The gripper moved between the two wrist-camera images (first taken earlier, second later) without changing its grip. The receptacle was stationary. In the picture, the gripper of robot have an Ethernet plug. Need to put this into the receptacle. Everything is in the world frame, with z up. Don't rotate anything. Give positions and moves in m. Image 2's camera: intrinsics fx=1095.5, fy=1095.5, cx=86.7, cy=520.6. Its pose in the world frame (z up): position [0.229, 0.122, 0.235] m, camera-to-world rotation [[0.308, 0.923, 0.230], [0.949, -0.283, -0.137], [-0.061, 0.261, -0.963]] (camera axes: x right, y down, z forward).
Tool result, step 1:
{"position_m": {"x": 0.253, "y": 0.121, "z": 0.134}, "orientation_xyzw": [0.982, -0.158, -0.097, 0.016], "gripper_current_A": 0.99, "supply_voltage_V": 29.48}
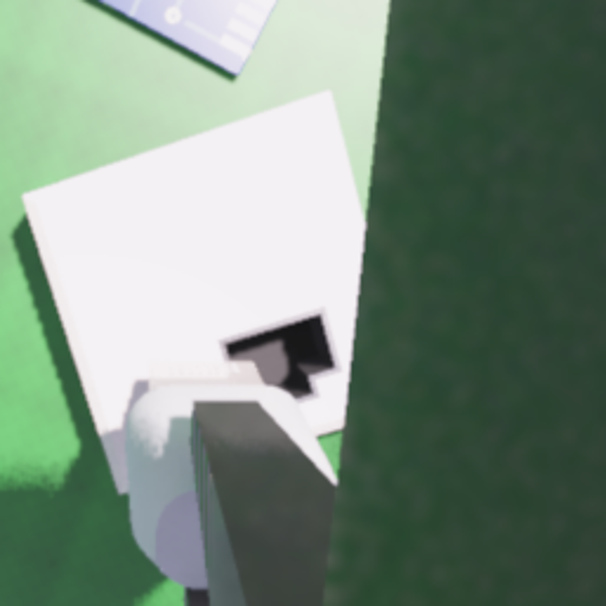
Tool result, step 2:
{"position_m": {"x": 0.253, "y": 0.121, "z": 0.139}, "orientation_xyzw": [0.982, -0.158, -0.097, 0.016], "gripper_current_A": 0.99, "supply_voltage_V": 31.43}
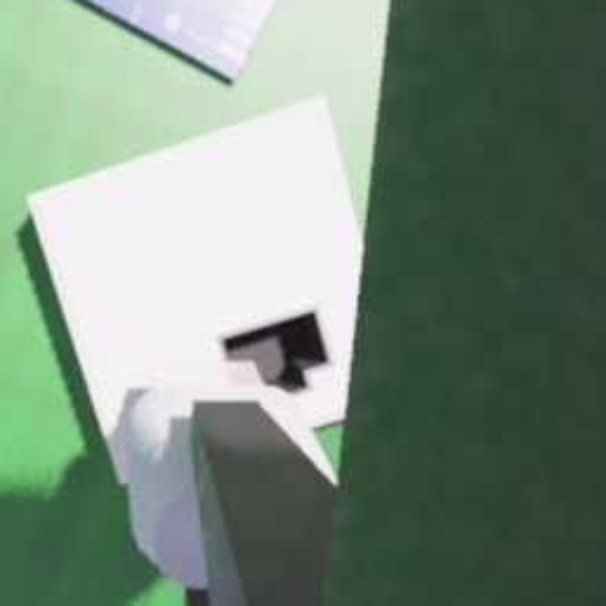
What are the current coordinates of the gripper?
{"x": 0.253, "y": 0.121, "z": 0.139}

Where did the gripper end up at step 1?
{"x": 0.253, "y": 0.121, "z": 0.134}

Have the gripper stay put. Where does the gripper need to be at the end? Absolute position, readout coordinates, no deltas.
{"x": 0.253, "y": 0.121, "z": 0.139}
